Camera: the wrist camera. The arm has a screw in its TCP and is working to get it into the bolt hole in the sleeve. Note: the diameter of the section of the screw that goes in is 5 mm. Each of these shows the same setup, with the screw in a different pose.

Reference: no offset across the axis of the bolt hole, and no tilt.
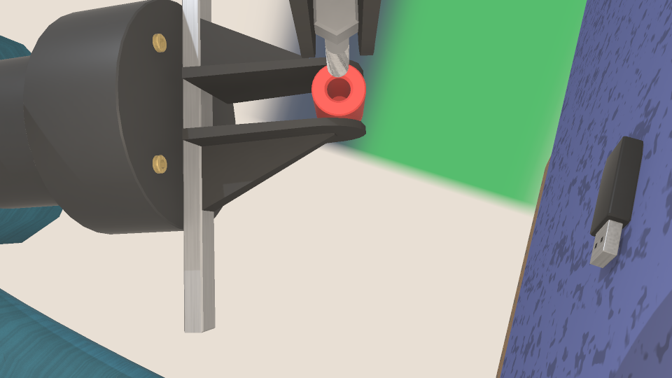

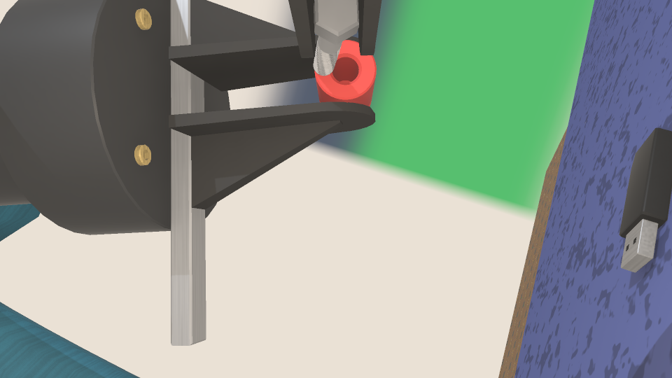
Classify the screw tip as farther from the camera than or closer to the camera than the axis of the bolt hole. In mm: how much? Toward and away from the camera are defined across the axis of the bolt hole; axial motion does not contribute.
Farther, 0.9 mm
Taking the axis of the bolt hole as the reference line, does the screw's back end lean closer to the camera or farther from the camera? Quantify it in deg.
Closer, 2°
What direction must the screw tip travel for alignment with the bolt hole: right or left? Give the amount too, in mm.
Right, 5.0 mm

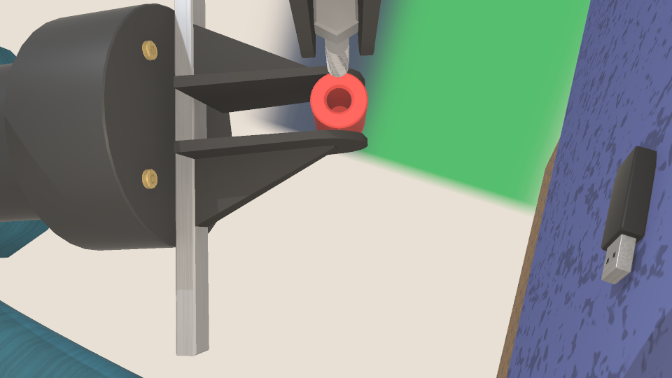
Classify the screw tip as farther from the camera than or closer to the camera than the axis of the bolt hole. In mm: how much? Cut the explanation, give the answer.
Farther, 4.9 mm
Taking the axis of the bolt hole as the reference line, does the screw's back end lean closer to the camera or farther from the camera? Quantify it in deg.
0°
